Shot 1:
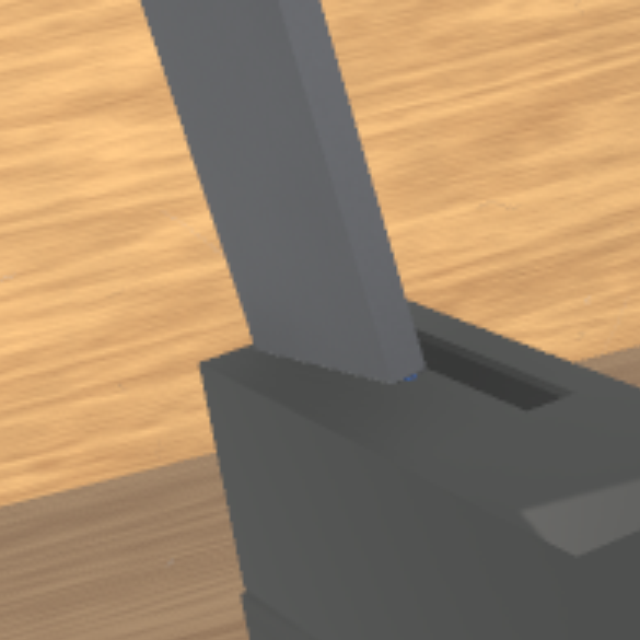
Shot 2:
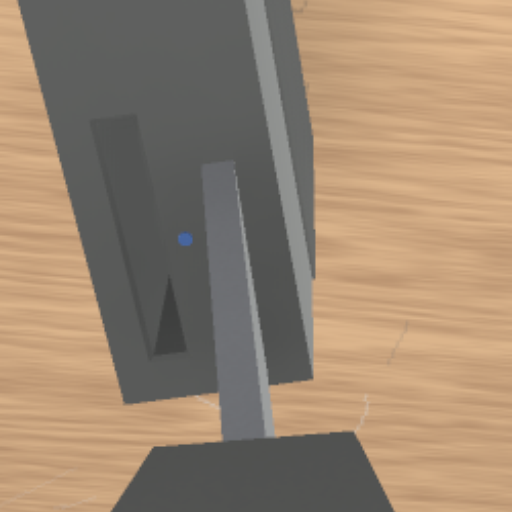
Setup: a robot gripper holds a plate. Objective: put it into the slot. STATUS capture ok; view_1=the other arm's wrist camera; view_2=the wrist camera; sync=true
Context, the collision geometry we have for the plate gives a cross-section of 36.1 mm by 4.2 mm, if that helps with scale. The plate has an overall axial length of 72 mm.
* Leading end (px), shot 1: (335, 359)
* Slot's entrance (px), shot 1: (452, 361)
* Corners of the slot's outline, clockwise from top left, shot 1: (351, 332), (386, 320), (566, 393), (528, 407)
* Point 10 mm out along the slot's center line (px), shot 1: (441, 275)
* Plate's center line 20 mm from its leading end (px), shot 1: (280, 183)
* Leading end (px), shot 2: (235, 272)
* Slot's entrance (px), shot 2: (143, 244)
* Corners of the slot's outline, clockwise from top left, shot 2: (94, 123), (132, 118), (186, 353), (152, 358)
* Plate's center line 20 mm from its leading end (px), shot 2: (245, 366)
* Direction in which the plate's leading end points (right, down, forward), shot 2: [-0.13, -0.57, 0.81]
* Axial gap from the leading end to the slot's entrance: 2.9 mm
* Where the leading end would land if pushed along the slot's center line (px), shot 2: (236, 262)
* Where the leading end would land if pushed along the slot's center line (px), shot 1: (339, 384)
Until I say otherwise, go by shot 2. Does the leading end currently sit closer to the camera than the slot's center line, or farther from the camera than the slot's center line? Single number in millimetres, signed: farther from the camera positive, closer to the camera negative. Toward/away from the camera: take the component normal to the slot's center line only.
0.5
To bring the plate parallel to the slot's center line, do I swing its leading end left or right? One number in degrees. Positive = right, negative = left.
7
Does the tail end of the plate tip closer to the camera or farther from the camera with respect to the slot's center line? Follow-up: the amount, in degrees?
6 deg farther
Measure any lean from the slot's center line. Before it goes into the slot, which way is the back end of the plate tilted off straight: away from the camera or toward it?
The back end is tilted 6° away from the camera.
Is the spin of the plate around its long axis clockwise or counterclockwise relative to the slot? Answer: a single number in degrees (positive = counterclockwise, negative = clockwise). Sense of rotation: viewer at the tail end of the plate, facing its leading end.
-2
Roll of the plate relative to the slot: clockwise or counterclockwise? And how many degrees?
2 deg clockwise
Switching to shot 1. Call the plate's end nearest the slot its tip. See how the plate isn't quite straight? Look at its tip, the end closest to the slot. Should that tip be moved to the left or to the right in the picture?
Left
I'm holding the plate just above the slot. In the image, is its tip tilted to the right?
Yes
